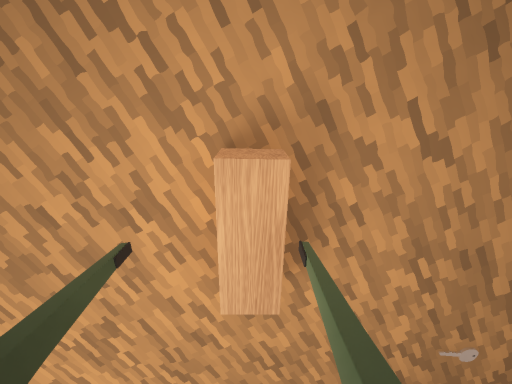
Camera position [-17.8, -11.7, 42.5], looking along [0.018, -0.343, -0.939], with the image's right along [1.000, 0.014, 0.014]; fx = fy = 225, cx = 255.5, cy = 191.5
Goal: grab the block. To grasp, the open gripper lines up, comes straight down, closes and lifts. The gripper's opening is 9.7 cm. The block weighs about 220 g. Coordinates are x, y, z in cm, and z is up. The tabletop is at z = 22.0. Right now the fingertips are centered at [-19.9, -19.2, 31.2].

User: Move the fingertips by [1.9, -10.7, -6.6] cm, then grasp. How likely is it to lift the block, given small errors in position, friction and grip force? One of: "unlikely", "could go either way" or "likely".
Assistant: could go either way

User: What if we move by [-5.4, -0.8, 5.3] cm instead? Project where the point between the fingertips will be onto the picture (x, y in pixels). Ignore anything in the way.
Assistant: [47, 345]

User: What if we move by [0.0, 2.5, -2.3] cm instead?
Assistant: [219, 191]

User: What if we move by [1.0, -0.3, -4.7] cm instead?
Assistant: [238, 215]

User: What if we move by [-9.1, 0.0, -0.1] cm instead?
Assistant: [58, 244]

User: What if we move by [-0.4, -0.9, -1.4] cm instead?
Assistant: [213, 245]

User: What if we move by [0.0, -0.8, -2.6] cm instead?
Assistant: [221, 234]

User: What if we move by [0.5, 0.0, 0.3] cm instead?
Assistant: [223, 248]

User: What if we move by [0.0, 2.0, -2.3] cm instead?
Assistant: [219, 198]
